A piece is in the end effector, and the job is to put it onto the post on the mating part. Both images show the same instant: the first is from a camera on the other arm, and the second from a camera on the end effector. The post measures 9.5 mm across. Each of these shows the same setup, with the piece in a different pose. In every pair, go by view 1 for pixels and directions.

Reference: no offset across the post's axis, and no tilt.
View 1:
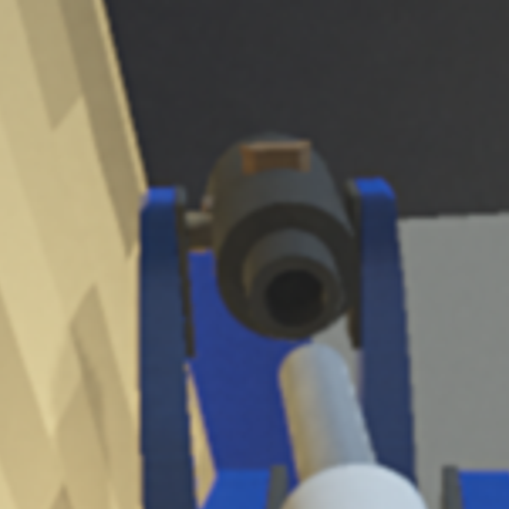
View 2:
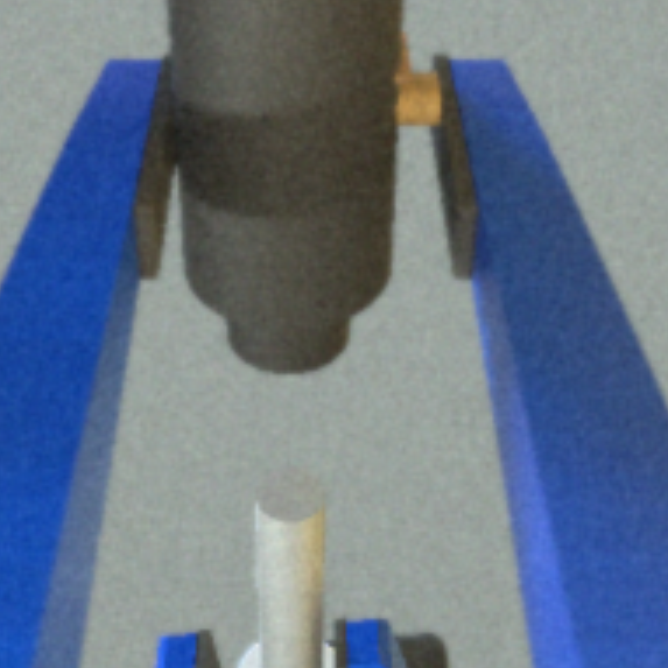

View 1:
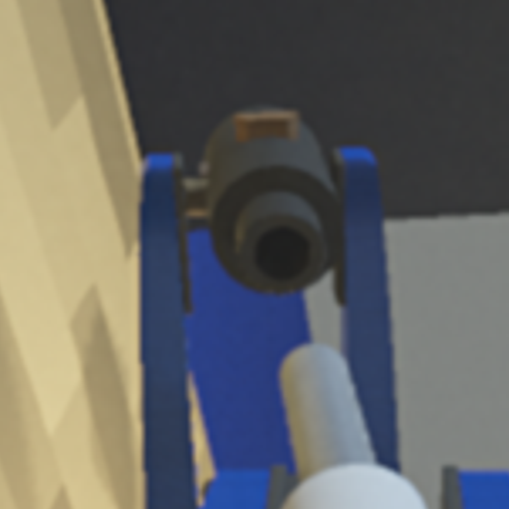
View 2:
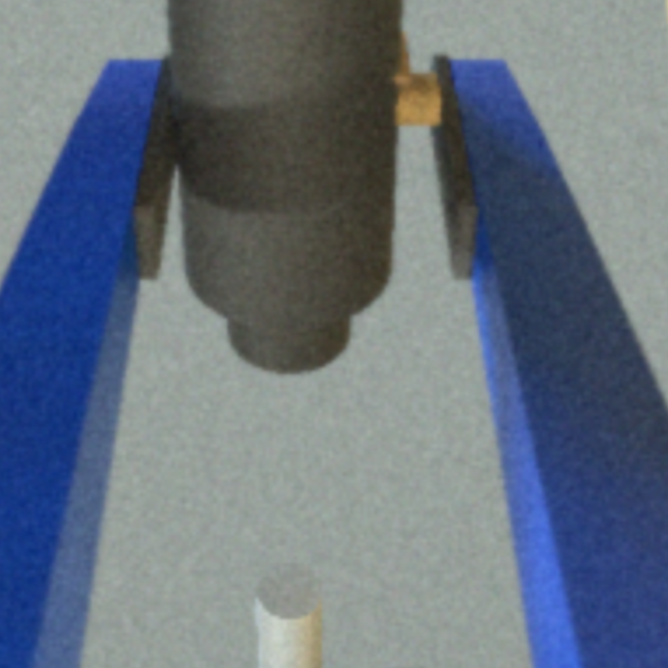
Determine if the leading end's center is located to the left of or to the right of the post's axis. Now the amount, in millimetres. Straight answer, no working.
left, 0.3 mm
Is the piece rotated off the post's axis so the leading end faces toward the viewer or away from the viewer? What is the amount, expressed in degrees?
0°
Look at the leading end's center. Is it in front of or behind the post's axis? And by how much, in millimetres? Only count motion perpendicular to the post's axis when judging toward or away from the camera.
0.0 mm
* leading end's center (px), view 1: [282, 254]
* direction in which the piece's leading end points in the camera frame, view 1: [0.13, 0.50, -0.85]
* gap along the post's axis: 50.1 mm

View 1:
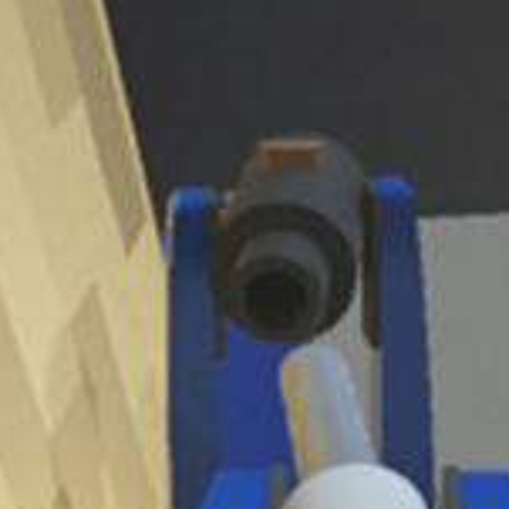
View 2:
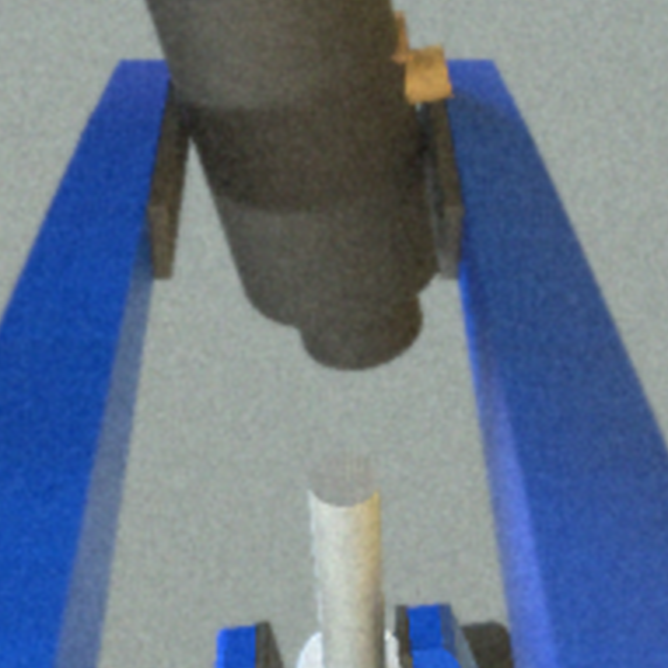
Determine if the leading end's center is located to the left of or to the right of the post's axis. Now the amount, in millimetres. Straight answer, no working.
left, 3.1 mm
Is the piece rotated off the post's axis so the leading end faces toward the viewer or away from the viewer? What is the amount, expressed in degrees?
toward, 2°
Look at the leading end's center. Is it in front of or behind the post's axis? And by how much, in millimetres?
in front, 1.9 mm
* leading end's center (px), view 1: [275, 300]
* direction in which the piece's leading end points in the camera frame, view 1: [-0.04, 0.50, -0.86]
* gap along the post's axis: 25.0 mm

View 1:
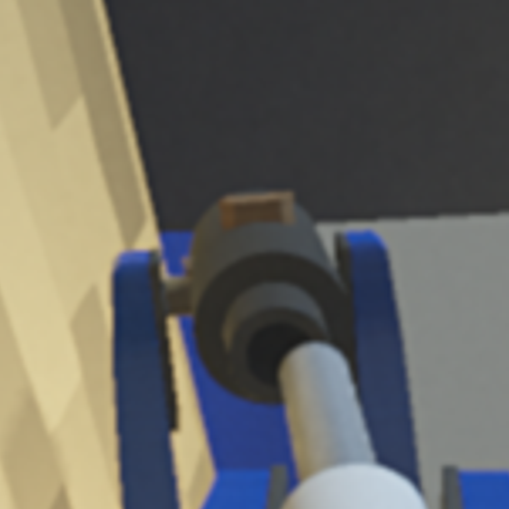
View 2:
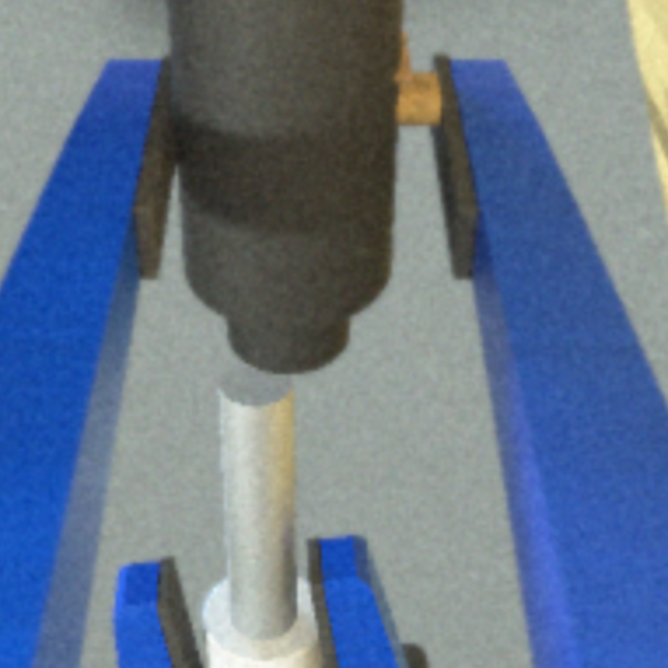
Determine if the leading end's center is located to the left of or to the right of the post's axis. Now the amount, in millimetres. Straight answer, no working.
left, 4.1 mm
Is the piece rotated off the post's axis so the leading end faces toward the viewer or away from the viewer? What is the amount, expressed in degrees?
toward, 5°
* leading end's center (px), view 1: [280, 355]
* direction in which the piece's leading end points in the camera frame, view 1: [0.14, 0.42, -0.90]
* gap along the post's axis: 7.6 mm

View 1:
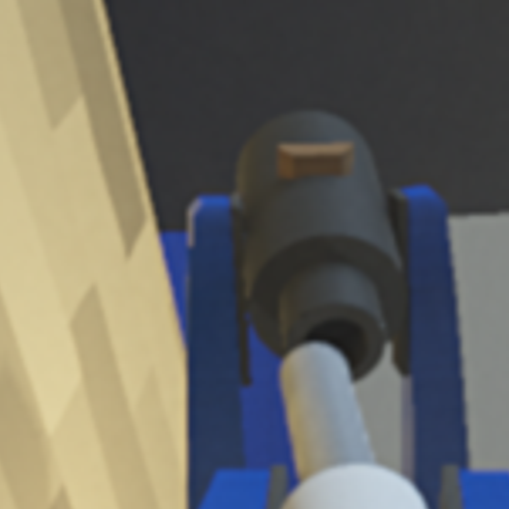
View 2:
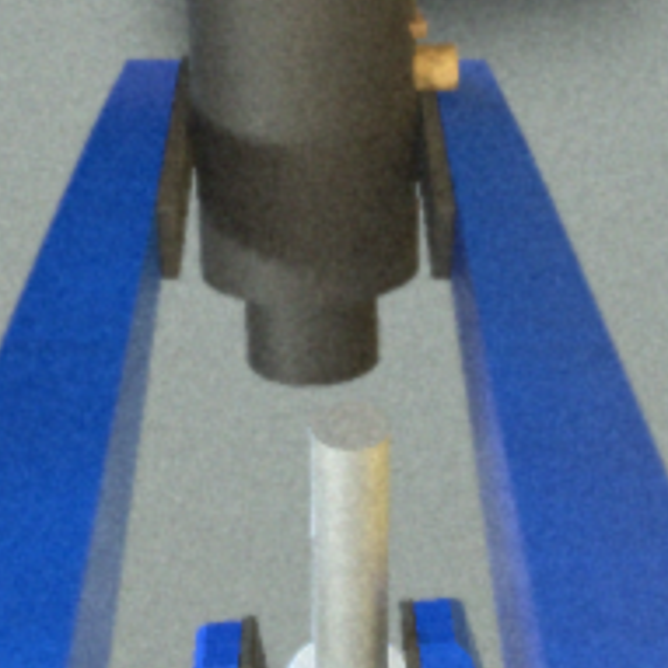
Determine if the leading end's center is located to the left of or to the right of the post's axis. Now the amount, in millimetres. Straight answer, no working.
right, 4.1 mm
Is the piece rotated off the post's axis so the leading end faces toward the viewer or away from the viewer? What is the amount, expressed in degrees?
away, 10°
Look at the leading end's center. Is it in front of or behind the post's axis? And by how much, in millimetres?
behind, 1.1 mm
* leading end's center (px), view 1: [335, 347]
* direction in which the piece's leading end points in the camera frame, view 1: [0.12, 0.65, -0.75]
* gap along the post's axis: 9.4 mm

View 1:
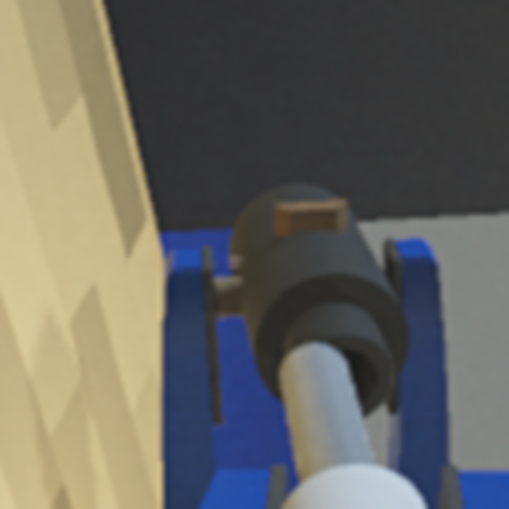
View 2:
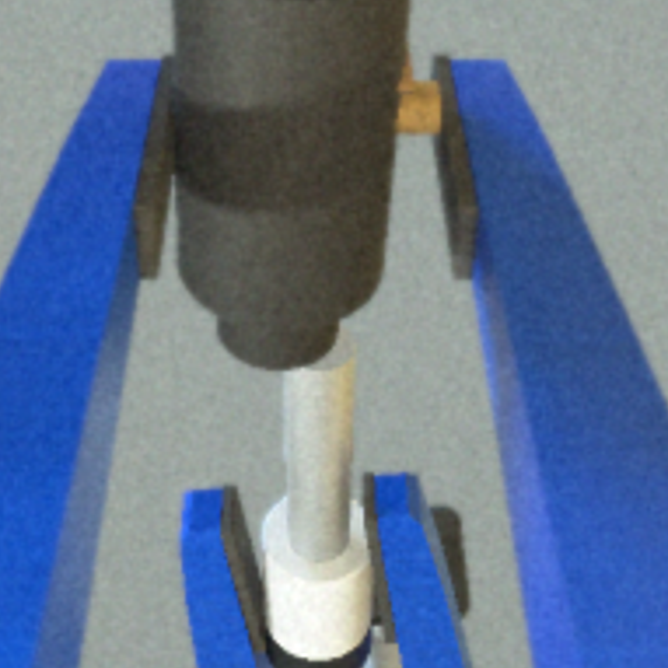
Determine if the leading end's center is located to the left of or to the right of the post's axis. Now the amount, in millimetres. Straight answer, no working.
right, 4.2 mm
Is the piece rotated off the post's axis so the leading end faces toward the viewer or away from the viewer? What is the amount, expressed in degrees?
away, 2°
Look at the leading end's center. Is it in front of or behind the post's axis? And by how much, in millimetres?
behind, 6.3 mm
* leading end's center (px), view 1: [344, 380]
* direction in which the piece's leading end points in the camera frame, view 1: [0.18, 0.52, -0.84]
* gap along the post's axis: 8.4 mm
